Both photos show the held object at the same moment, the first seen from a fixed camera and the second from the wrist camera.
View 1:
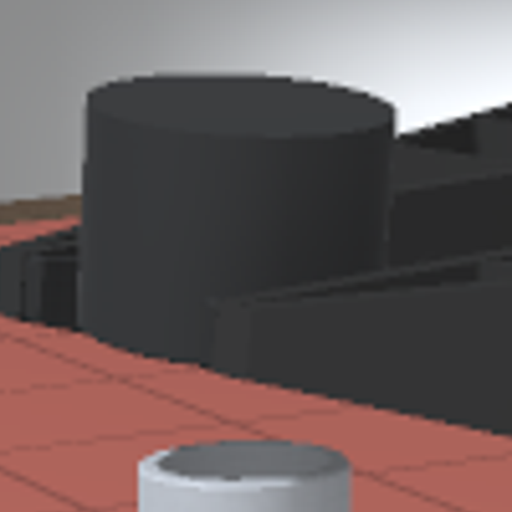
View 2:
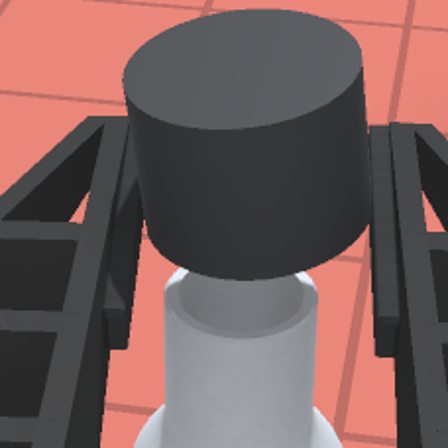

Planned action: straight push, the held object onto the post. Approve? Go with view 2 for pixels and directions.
No. Tilt the held object's top 7° right, pivoting on its bottom. Shift the held object 1 mm left. Then push it straight on.
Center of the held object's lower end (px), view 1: [227, 328]
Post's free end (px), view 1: [243, 461]
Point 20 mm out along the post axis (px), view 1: [235, 131]
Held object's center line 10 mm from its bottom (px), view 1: [237, 166]
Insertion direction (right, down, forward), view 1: [0.05, 0.97, 0.23]
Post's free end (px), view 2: [240, 292]
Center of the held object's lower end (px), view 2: [259, 213]
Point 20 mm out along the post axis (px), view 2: [244, 82]
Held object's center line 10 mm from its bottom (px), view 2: [246, 107]
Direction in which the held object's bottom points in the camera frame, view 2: [0.11, 0.85, 0.51]
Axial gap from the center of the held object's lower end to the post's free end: 8 mm
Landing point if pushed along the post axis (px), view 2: [257, 293]
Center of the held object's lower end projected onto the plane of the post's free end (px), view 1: [231, 457]
